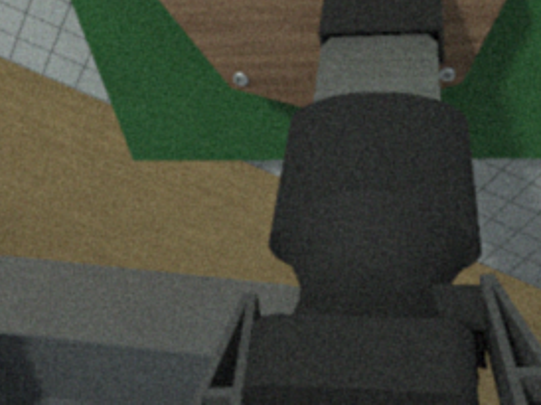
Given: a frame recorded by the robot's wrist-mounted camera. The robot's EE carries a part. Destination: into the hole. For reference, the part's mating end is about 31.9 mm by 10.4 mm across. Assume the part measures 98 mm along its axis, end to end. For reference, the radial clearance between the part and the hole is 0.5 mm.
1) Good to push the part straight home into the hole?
Yes. It's lined up and straight, so guide it straight in.

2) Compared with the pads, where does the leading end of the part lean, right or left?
right

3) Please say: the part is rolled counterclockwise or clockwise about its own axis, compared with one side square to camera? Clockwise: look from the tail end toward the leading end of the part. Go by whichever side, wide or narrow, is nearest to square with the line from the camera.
counterclockwise

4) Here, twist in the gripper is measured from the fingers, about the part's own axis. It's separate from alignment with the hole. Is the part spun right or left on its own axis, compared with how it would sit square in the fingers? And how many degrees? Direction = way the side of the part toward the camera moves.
left, 0.8°
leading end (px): (380, 47)
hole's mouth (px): (381, 47)
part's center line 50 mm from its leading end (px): (374, 196)
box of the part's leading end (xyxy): [331, 34, 429, 60]
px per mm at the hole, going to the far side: 2.7

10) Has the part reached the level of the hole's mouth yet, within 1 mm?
yes
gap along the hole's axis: 0.2 mm
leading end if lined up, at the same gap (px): (381, 48)
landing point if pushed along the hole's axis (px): (380, 47)
